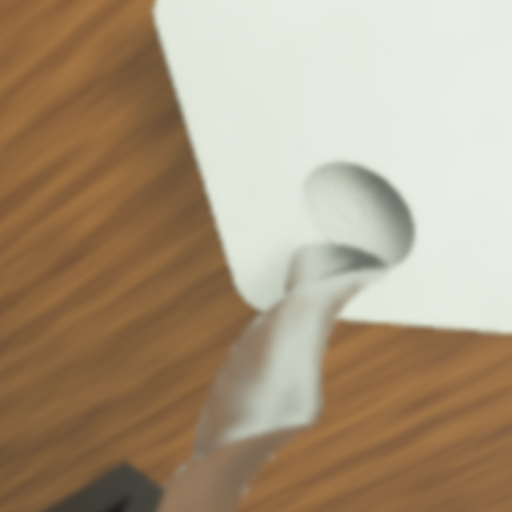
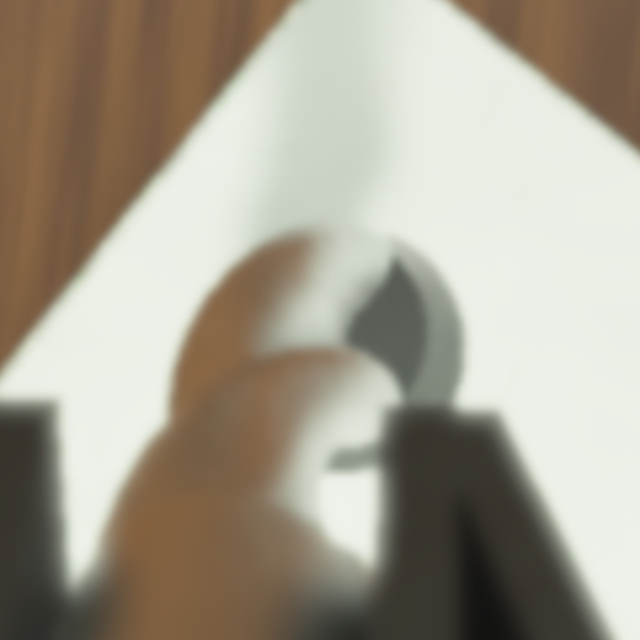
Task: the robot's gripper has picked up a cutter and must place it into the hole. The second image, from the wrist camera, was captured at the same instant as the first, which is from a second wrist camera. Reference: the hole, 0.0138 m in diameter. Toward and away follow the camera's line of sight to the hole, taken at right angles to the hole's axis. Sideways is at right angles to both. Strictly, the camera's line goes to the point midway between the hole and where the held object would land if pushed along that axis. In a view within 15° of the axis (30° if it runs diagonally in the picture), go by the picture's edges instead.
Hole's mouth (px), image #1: (357,217)
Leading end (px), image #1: (340,262)
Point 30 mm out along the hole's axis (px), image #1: (208,386)
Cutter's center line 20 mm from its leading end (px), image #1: (282,369)
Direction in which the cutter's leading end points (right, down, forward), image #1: [0.17, -0.42, 0.89]
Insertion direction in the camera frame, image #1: [0.37, -0.46, 0.80]
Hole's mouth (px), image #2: (342,348)
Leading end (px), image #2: (307,295)
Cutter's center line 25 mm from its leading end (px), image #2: (276,419)
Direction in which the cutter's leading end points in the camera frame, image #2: [0.04, -0.17, 0.98]
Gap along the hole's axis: 3.6 mm
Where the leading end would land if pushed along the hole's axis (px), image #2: (304,293)
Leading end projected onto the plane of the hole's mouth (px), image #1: (356,244)
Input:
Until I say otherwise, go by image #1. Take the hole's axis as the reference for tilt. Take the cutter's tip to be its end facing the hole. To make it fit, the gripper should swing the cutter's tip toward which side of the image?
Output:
Right
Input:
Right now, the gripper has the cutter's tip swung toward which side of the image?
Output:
Left
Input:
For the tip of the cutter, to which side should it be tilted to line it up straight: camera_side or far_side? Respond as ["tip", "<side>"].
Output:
["tip", "camera_side"]
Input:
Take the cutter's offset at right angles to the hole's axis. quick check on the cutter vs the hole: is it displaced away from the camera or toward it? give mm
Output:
away from the camera, 3.2 mm
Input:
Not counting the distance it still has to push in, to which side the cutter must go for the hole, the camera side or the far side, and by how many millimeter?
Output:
To the camera side, 3.2 mm.
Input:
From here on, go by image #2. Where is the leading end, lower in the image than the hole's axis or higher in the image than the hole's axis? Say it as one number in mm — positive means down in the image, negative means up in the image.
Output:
-3.0
